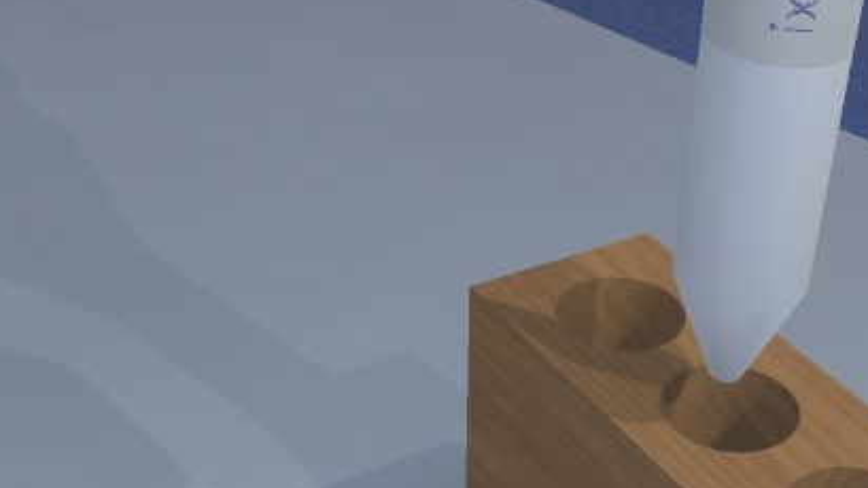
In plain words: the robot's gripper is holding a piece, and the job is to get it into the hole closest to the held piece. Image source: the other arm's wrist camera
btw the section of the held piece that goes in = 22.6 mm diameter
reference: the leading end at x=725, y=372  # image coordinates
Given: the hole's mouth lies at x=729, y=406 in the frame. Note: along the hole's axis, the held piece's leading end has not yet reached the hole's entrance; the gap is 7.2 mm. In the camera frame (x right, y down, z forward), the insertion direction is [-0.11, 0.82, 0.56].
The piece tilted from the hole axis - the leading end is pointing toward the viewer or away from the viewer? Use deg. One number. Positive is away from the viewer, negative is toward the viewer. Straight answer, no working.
1
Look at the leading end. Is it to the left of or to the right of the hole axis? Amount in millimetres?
left, 2 mm
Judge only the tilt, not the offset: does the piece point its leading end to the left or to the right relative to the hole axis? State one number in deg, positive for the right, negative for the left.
-1
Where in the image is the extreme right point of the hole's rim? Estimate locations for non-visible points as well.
x=800, y=417
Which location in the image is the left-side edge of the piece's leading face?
x=708, y=369
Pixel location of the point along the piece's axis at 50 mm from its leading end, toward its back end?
x=766, y=111
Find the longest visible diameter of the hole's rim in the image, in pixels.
141 px
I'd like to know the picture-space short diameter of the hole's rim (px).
86 px
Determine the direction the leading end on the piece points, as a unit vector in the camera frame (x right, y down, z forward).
[-0.12, 0.82, 0.56]
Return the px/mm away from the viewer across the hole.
3.5
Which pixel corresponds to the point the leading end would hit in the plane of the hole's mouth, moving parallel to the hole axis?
x=720, y=405
